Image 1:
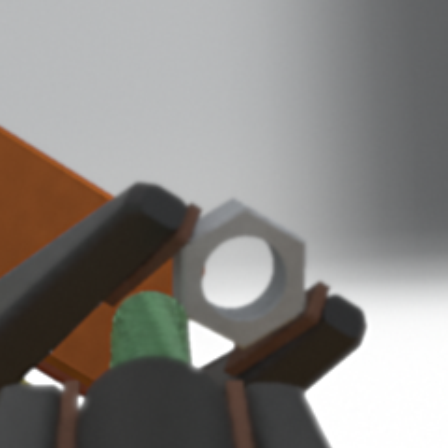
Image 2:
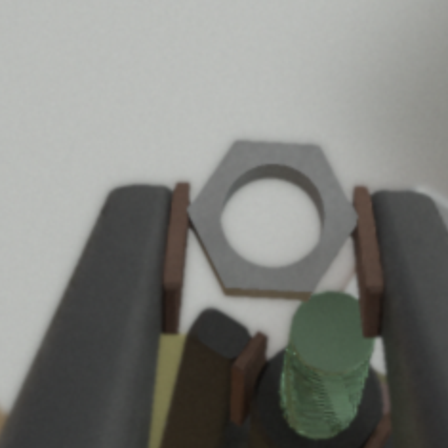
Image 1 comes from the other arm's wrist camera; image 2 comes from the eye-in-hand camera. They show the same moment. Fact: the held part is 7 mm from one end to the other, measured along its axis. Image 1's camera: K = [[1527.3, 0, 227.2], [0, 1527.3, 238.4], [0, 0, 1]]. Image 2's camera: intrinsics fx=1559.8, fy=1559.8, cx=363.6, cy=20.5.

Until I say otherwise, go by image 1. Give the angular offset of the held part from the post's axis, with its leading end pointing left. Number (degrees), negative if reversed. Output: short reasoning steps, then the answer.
Leading end at (244, 279)
10 mm back along its center line: (226, 261)
If it were straight, that would be at (238, 246)
The difference has a component of 13.0 px left
At about 9.26 px/mm, that's 13.0 / 9.26 = 1.4 mm
Its rear end leans asin(1.4 / 10) = 8° that way, so its leading end points right
=> -8
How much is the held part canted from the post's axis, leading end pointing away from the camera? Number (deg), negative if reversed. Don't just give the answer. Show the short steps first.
Leading end at (244, 279)
10 mm back along its center line: (226, 261)
If it were straight, that would be at (238, 246)
The difference has a component of 13.0 px away from the camera
At about 8.69 px/mm, that's 13.0 / 8.69 = 1.5 mm
Its rear end leans asin(1.5 / 10) = 9° that way, so its leading end points toward the camera
=> -9
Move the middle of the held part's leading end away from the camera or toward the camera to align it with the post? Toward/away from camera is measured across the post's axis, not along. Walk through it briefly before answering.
Leading end at (244, 279), post at (150, 325)
Gap along the axis ≈ 1.5 mm
Pushed straight on, it lands at (245, 284)
Its miss has a component of 29.8 px toward the camera
Scale that way ≈ 9.18 px/mm
Offset = 29.8 / 9.18 = 3.2 mm
=> Away
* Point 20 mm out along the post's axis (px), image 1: (147, 258)
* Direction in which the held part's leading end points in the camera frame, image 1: [0.19, 0.17, -0.97]
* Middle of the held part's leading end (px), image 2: (270, 228)
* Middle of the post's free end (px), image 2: (333, 330)
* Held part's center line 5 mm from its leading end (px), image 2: (272, 218)
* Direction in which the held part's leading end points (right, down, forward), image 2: [-0.10, 0.30, 0.95]
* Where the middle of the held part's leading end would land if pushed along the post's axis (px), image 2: (269, 234)
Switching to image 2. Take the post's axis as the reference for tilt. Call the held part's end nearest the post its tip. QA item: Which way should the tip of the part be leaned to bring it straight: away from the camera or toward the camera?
The tip should be leaned 12° toward the camera.
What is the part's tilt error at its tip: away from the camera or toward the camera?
The tip is off by 12° away from the camera.
